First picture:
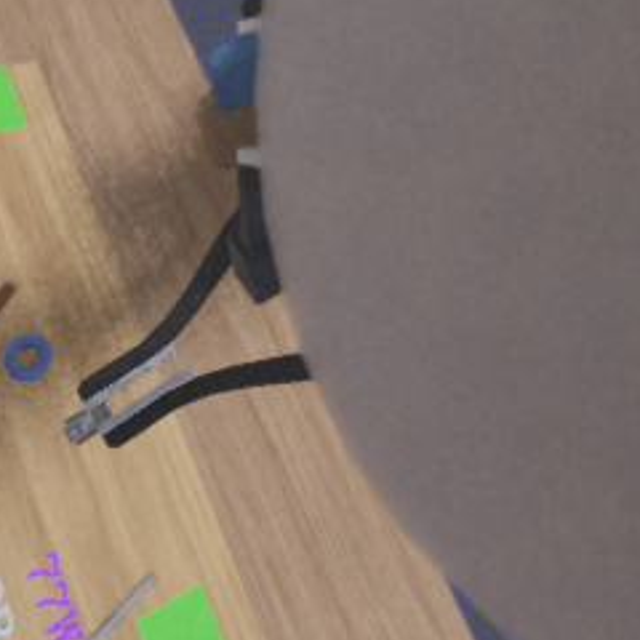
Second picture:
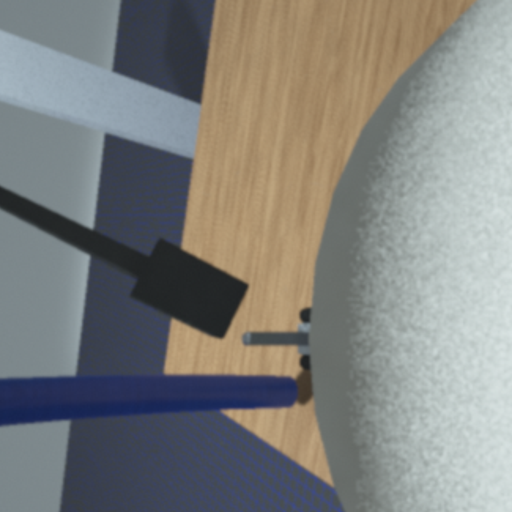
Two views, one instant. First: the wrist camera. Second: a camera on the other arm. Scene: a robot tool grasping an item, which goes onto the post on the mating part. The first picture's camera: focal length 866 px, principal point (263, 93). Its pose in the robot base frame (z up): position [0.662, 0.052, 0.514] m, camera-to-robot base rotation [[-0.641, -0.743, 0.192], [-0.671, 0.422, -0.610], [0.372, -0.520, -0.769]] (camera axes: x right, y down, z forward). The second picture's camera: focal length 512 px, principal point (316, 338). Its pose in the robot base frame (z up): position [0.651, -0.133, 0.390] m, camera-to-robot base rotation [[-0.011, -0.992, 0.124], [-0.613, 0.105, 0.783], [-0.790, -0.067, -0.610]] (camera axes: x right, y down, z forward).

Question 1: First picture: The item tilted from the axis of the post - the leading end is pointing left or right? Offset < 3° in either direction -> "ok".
Right
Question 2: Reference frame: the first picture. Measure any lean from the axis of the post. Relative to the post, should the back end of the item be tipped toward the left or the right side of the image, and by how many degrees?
Toward the right side, 12 degrees
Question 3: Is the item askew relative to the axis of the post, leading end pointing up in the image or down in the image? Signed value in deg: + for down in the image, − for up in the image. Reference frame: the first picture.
+22
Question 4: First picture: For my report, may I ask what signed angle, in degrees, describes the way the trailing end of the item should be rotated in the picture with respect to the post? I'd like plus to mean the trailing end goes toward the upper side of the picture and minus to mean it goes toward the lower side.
-22°
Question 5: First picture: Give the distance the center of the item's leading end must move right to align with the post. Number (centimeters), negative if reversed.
-4.0
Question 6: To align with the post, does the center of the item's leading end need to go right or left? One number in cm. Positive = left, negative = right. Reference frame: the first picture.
+4.0
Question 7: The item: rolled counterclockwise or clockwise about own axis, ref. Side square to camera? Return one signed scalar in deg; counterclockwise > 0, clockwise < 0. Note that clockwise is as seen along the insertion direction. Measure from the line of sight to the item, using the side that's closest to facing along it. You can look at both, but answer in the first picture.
+26
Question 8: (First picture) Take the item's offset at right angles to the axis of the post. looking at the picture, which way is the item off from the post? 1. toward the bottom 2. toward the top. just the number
2
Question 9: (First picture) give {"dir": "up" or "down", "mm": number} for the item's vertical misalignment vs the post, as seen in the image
{"dir": "up", "mm": 32}
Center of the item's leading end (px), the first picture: (272, 273)
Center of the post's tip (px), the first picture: (81, 426)
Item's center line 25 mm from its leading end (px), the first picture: (263, 210)
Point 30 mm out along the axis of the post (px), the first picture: (75, 429)
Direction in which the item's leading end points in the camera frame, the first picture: [0.07, 0.66, 0.74]
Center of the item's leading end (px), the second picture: (229, 312)
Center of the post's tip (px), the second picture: (243, 338)
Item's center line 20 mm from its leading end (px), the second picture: (124, 260)
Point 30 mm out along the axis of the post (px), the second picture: (131, 338)
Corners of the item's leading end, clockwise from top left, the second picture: (235, 288), (250, 284), (223, 340), (211, 337)
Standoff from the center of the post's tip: 1.3 cm
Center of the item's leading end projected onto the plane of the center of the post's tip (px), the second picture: (295, 313)
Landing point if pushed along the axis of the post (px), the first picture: (263, 281)
